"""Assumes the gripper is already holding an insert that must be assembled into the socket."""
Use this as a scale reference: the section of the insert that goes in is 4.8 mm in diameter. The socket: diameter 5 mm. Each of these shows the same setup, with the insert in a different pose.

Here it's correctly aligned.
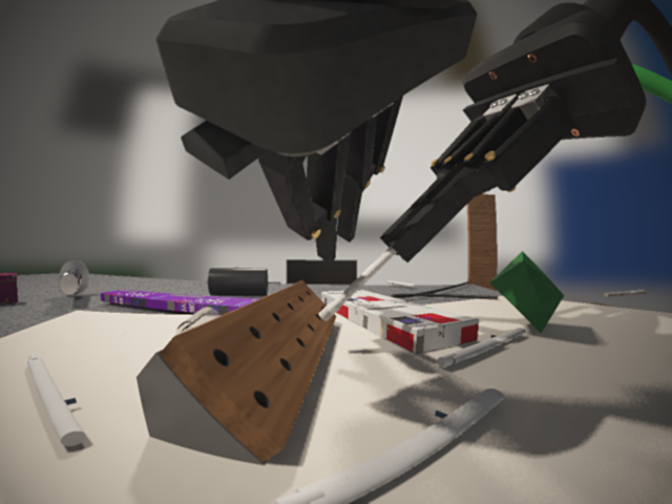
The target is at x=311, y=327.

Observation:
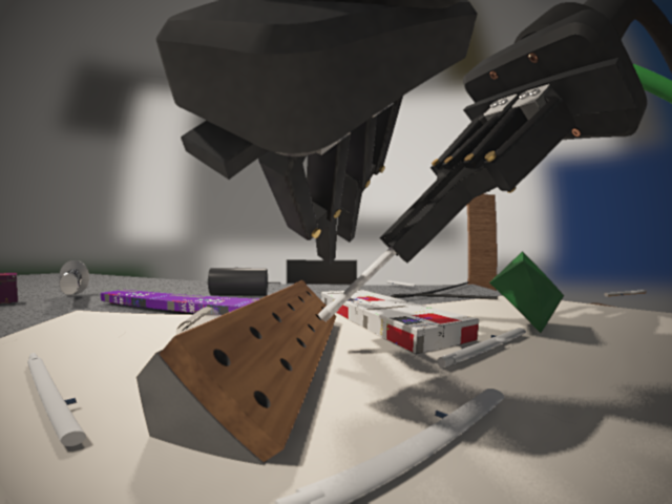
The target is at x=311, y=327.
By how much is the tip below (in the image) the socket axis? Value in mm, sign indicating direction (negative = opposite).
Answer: 0.0
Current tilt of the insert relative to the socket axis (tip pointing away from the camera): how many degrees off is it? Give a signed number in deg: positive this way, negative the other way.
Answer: 0
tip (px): x=322, y=317
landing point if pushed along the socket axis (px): x=311, y=328

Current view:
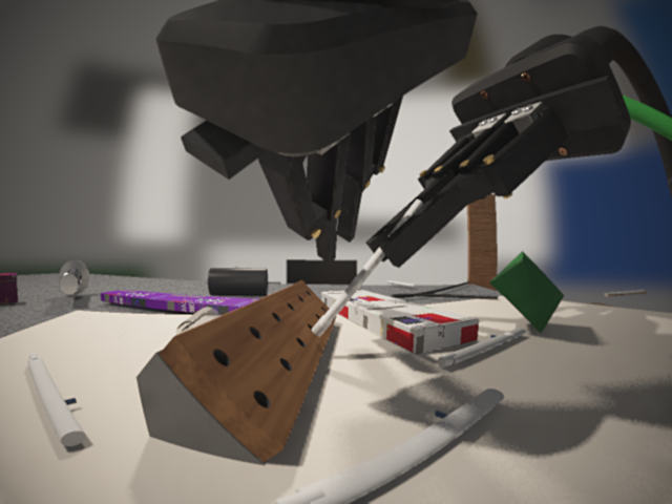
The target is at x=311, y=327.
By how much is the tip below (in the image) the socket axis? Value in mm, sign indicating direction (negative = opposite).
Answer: 3.0
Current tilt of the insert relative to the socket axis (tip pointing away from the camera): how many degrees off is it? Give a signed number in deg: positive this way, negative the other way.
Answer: 2
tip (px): x=316, y=332
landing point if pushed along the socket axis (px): x=313, y=335

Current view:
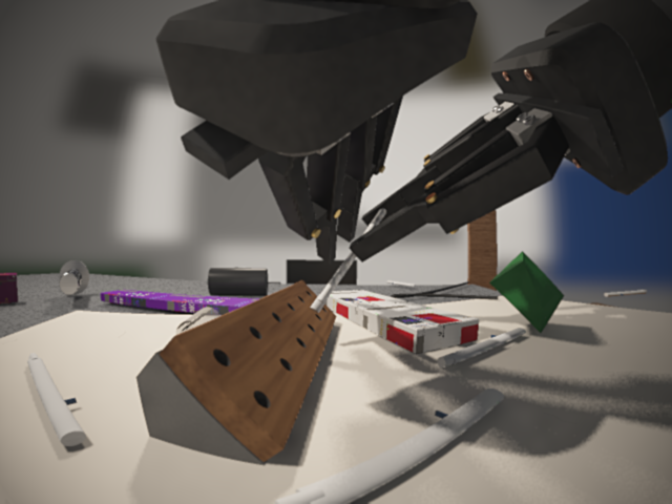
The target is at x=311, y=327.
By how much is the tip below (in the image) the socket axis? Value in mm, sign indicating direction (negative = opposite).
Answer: -5.0
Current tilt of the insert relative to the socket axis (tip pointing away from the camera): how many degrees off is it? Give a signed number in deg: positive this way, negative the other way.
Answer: -28
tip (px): x=314, y=310
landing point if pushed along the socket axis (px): x=308, y=316

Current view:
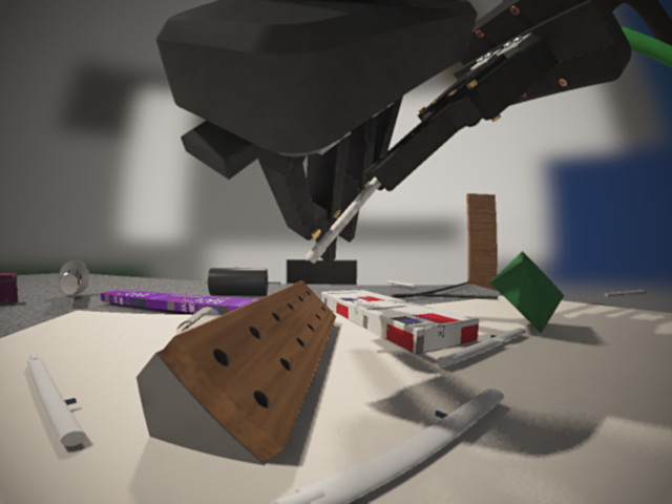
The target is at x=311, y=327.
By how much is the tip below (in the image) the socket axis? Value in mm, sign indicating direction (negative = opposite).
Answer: -21.6
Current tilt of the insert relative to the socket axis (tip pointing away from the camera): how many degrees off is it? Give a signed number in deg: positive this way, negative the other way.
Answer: 1
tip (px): x=310, y=259
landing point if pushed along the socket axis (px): x=274, y=295

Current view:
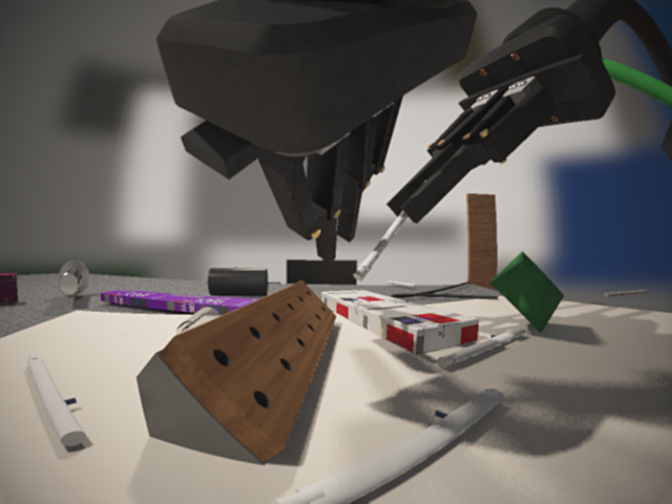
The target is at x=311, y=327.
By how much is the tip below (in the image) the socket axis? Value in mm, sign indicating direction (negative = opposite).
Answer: -2.1
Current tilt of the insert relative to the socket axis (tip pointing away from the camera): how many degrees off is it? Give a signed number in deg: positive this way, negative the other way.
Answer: -27
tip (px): x=357, y=277
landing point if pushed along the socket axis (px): x=307, y=325

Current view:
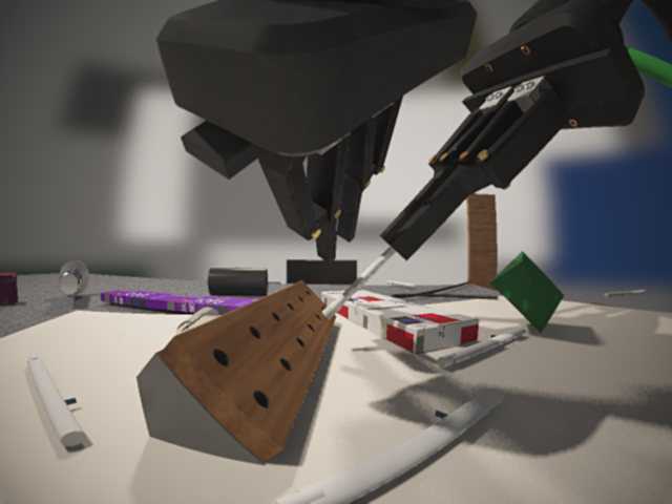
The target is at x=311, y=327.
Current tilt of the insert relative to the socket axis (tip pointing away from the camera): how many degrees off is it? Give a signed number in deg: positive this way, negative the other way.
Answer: -2
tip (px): x=326, y=315
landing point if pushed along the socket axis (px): x=313, y=327

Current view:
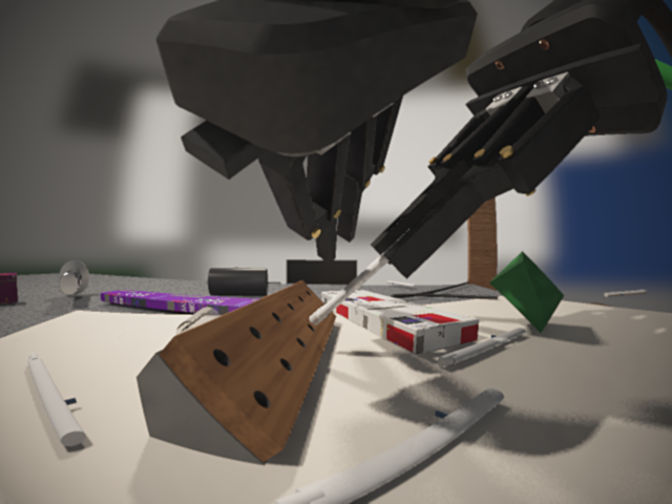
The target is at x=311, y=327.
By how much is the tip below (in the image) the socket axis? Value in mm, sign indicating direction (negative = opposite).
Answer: -1.7
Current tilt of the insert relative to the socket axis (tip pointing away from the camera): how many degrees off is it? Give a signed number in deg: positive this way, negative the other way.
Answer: 17
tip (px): x=313, y=320
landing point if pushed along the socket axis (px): x=308, y=325
